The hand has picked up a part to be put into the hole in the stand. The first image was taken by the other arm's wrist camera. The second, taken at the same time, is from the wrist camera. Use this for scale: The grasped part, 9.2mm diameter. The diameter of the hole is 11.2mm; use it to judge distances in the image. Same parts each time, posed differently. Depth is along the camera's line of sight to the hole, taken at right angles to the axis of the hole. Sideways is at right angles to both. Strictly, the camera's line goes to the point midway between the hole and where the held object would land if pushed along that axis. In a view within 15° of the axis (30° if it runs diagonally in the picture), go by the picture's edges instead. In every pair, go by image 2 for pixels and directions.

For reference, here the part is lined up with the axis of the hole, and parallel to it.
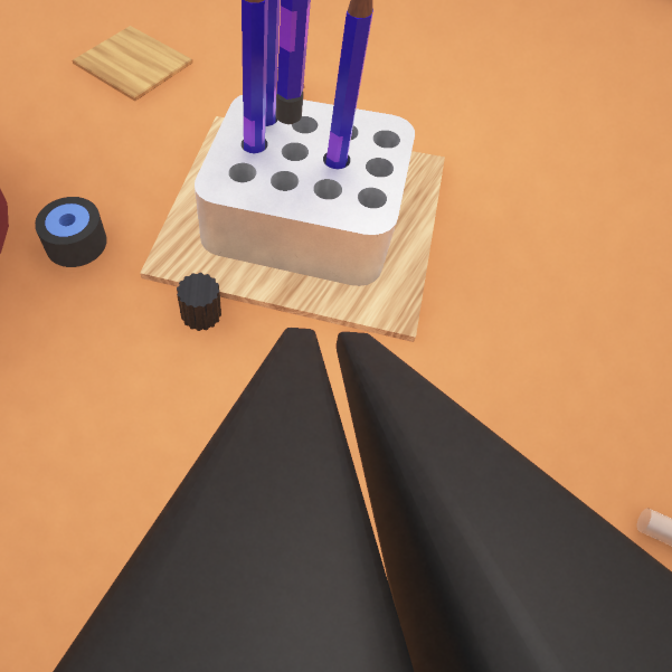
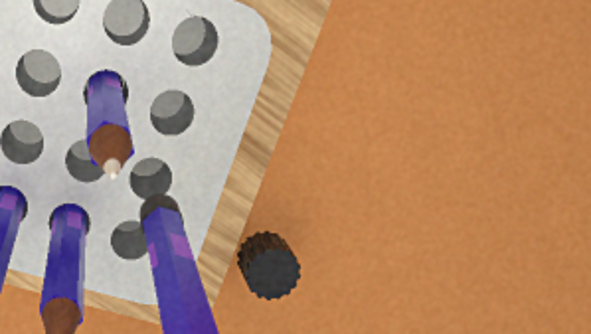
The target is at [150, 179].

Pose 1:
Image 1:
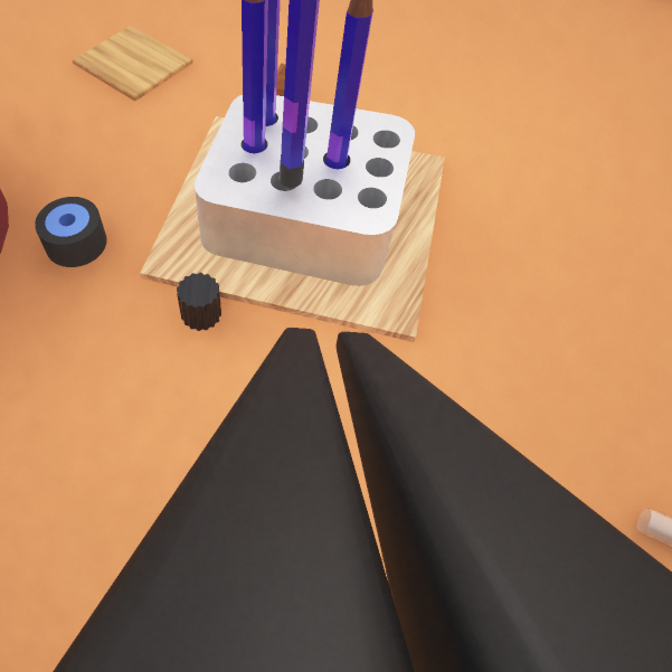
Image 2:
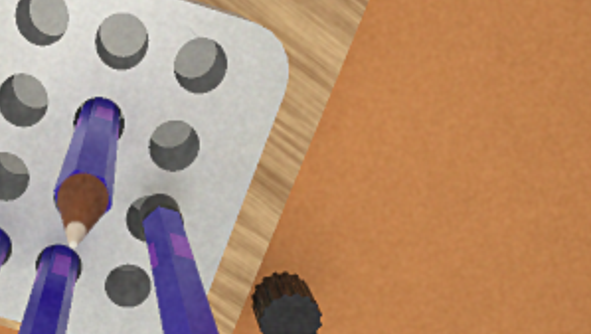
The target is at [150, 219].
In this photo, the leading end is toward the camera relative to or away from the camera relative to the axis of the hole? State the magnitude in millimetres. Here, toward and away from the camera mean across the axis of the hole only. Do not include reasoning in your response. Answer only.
2.0 mm toward
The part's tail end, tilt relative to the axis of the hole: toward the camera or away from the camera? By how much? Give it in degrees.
0°
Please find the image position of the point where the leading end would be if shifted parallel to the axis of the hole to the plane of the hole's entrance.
[159, 209]

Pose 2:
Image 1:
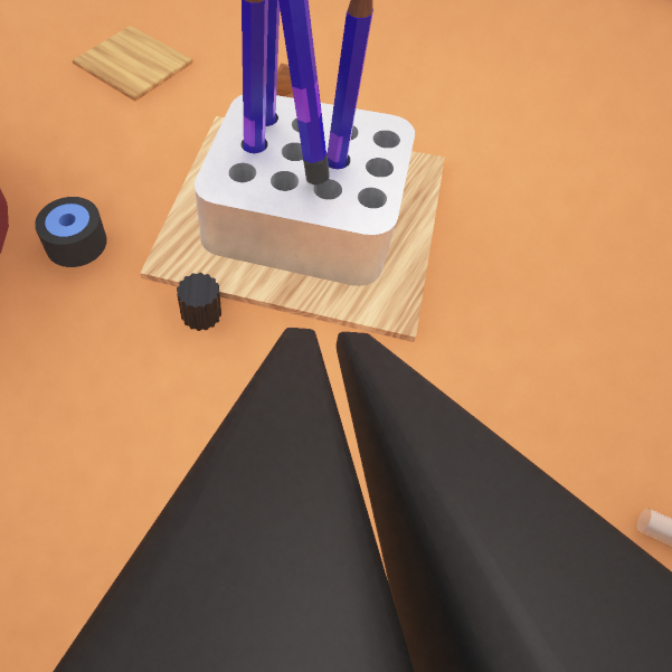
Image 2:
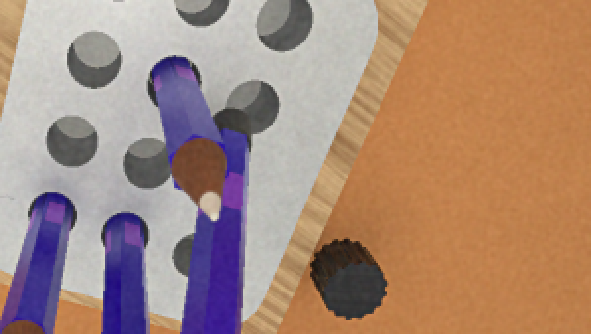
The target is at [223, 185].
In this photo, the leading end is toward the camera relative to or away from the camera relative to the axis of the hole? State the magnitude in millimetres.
11.4 mm toward
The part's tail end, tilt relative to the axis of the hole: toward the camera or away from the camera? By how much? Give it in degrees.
6° away
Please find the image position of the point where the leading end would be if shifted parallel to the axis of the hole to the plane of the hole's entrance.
[229, 125]

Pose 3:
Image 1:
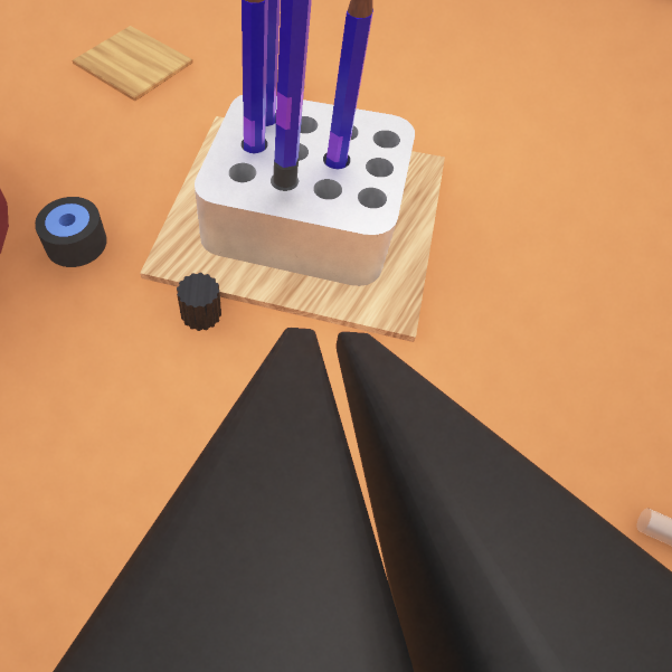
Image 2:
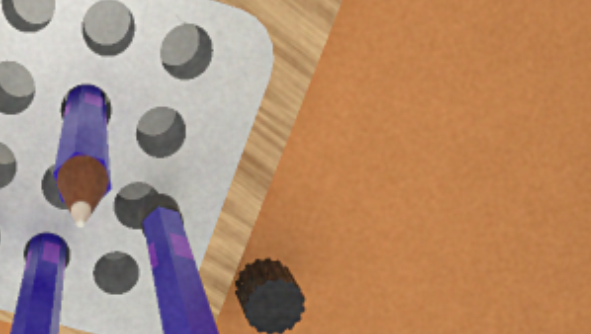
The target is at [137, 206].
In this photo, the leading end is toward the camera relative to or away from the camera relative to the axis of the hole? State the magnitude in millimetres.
1.3 mm away
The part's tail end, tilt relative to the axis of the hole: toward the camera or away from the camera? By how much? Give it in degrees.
0°
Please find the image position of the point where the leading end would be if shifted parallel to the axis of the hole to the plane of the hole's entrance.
[157, 206]

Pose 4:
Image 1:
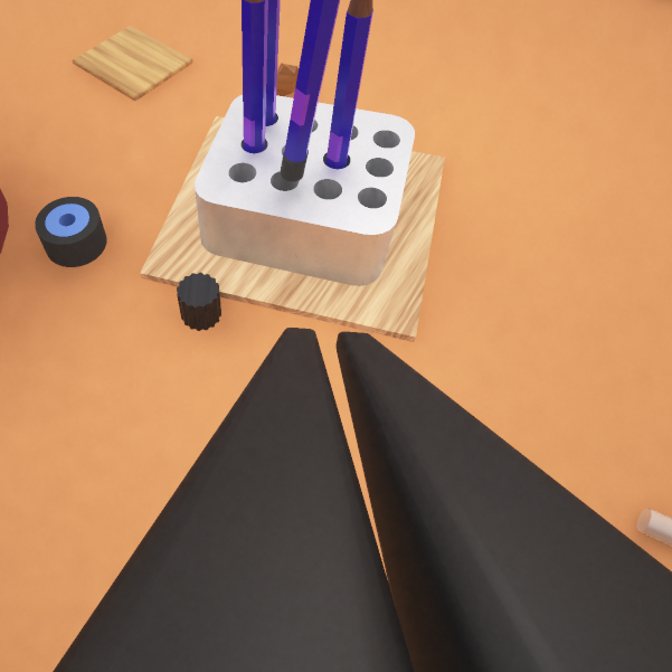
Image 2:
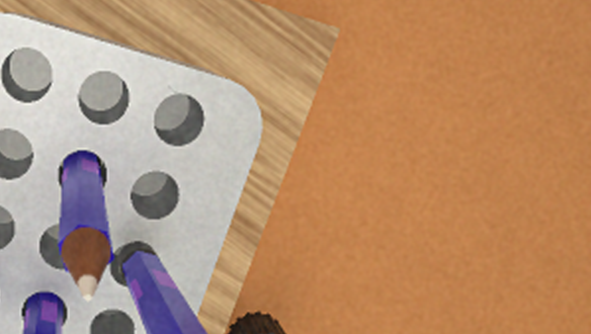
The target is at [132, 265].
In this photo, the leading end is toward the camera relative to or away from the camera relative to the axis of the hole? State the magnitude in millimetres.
2.3 mm toward
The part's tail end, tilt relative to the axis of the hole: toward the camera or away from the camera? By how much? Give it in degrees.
4° toward
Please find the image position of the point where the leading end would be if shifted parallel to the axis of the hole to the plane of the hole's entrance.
[135, 255]

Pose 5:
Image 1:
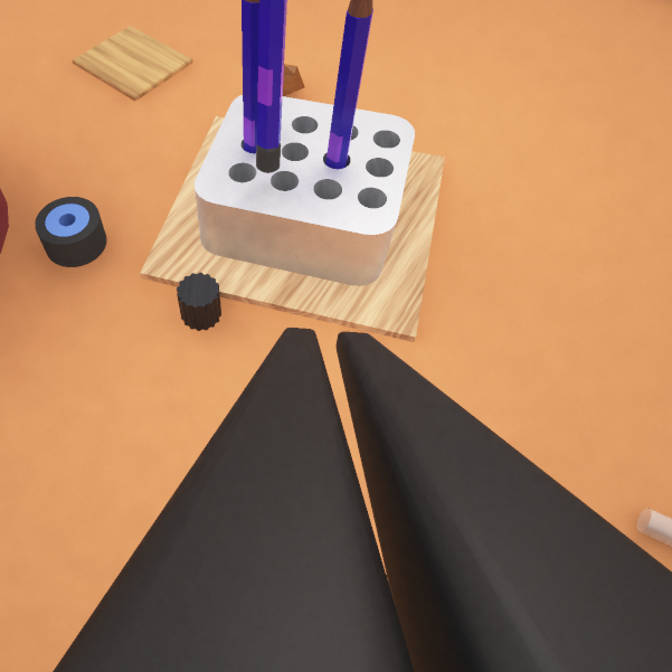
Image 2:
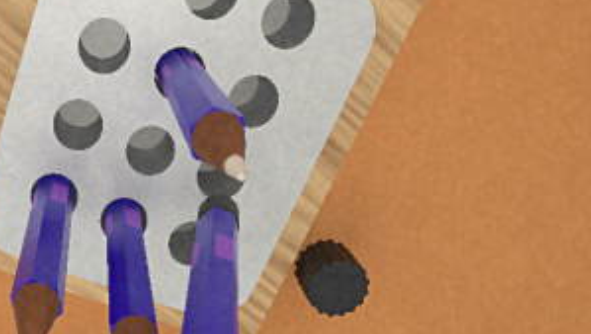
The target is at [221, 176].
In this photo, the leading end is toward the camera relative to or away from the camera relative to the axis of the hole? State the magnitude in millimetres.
5.4 mm away
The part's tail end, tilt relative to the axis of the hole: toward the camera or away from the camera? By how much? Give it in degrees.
5° toward
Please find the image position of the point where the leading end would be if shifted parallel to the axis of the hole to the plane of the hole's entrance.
[214, 204]
